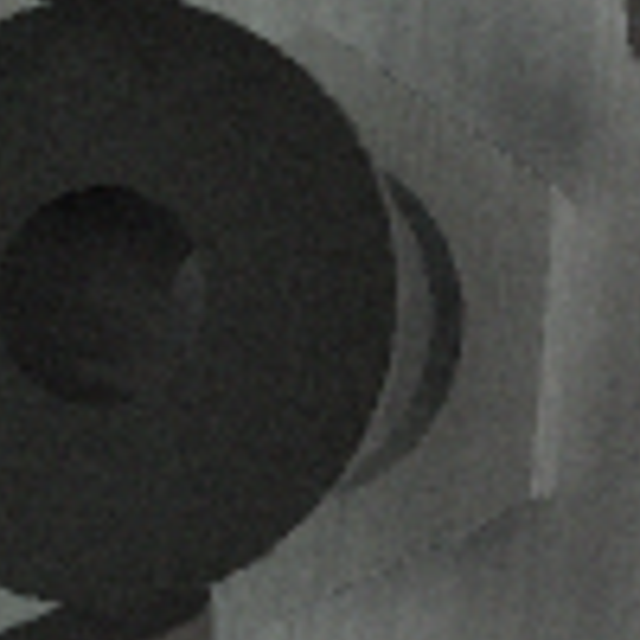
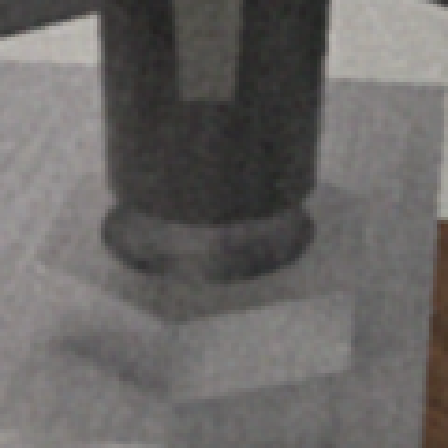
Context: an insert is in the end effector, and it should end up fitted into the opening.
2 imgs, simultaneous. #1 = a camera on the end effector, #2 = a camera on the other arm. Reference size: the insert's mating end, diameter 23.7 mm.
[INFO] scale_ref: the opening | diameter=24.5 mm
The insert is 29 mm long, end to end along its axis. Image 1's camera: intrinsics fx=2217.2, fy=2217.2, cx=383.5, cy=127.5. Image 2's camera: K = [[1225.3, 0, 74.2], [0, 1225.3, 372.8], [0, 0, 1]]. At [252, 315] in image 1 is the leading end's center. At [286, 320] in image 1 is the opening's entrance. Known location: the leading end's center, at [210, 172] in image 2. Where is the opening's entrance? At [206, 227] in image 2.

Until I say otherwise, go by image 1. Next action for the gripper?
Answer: It's lined up and straight, so guide it straight in.
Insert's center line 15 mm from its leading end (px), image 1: [180, 306]
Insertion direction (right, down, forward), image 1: [0.22, 0.12, 0.97]
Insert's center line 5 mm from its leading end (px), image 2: [210, 131]
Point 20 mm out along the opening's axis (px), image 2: [208, 60]
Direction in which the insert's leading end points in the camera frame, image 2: [0.05, 0.81, 0.59]
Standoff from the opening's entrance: 7.0 mm
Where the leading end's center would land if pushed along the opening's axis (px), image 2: [209, 228]
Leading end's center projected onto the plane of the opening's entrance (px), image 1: [281, 319]
